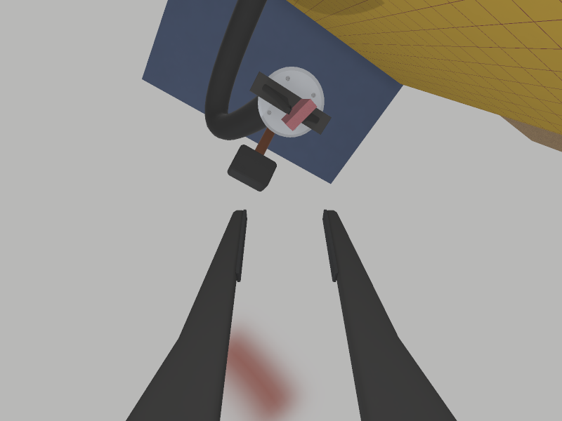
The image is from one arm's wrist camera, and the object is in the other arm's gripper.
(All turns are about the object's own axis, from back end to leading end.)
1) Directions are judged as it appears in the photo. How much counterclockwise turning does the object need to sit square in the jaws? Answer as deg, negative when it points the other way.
15.4
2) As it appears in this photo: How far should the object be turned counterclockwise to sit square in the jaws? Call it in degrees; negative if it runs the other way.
15.4
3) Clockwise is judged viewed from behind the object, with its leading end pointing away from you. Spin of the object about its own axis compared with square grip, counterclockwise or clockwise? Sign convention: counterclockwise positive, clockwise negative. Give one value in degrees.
15.4
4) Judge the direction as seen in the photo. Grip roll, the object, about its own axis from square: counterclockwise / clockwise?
clockwise
